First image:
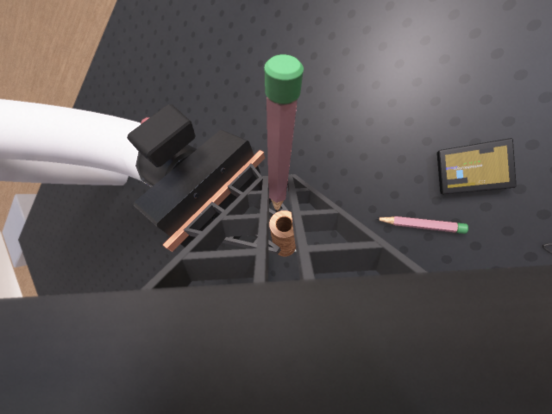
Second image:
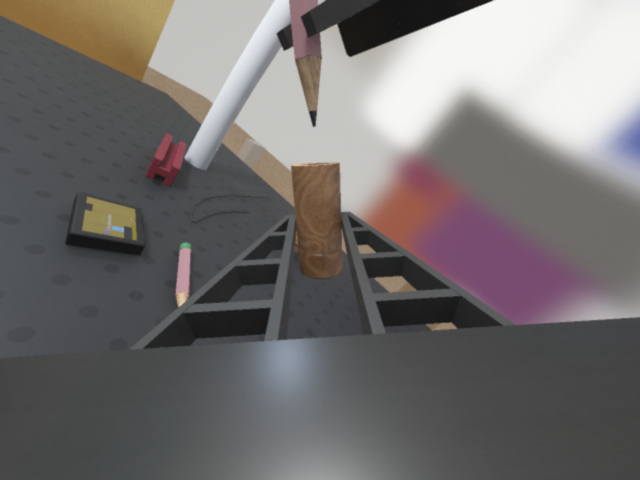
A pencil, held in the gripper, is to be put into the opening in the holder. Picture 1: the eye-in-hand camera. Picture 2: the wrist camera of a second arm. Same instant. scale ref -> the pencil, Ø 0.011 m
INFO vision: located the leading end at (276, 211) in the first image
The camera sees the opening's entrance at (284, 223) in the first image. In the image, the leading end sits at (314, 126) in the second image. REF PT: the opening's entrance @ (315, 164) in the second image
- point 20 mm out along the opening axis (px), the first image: (283, 211)
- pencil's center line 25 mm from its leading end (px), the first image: (277, 191)
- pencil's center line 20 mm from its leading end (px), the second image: (309, 66)
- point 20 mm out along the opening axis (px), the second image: (312, 111)
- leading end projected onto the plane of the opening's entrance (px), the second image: (316, 164)
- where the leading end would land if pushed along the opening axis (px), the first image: (277, 220)
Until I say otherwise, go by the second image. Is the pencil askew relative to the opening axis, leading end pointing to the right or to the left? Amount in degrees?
2° right
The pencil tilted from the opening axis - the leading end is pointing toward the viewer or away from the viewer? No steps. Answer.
toward
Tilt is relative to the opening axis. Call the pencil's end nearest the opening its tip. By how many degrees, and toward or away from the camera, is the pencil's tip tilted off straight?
3 degrees, toward the camera.
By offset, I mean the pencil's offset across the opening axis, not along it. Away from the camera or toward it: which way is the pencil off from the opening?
toward
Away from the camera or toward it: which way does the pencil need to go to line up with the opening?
away
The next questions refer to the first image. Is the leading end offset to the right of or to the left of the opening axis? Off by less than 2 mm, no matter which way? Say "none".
left
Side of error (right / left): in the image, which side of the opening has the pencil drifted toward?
Left
